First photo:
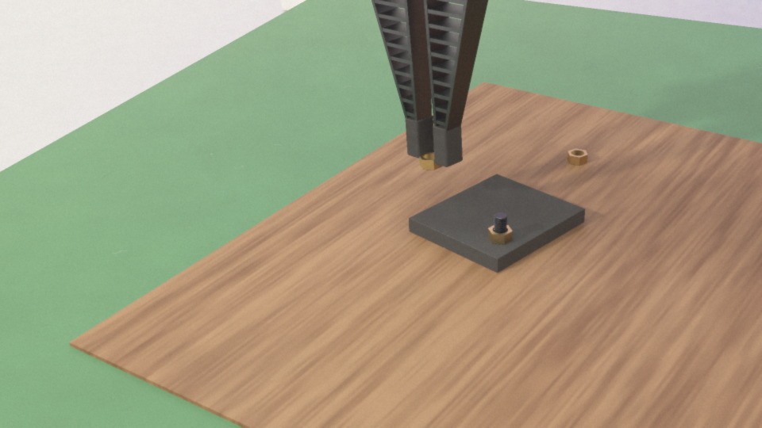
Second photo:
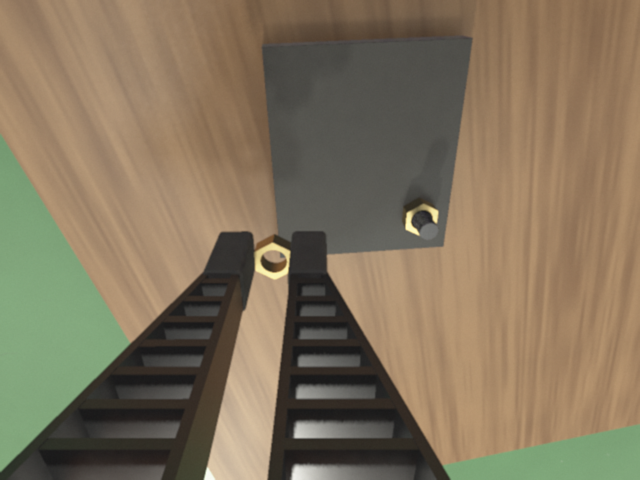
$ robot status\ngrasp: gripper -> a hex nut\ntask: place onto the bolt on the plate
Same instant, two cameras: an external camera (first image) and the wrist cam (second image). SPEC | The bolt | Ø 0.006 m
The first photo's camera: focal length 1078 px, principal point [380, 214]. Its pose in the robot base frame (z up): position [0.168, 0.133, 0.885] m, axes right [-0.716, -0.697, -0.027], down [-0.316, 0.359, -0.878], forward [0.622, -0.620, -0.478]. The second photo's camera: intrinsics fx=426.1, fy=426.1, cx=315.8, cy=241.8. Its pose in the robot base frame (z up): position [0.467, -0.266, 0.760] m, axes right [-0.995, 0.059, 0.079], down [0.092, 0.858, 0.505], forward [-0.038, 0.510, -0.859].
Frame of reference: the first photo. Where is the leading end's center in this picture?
[431, 166]

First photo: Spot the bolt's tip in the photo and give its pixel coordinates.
[500, 215]

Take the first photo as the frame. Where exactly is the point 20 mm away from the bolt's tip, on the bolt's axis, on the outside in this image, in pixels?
[501, 175]

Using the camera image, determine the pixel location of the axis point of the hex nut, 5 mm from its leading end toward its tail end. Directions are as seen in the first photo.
[430, 156]

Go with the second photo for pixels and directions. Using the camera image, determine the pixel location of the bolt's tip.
[429, 231]

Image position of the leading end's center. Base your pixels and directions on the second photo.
[275, 251]

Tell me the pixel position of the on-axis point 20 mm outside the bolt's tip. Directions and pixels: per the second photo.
[453, 270]

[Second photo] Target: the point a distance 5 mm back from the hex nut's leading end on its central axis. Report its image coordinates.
[273, 261]

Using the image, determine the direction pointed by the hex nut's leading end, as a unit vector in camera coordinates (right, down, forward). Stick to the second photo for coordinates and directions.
[0.00, -0.49, 0.87]

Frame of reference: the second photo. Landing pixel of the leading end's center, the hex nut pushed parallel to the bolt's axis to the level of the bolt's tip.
[275, 235]

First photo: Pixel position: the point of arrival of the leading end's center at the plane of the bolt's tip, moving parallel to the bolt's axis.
[431, 182]

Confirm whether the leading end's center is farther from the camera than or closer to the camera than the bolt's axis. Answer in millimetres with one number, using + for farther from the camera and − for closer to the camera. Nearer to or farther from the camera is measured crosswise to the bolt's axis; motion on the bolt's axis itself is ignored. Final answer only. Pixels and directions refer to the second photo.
-14

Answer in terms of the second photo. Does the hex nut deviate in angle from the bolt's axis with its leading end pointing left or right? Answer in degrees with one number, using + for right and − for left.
4
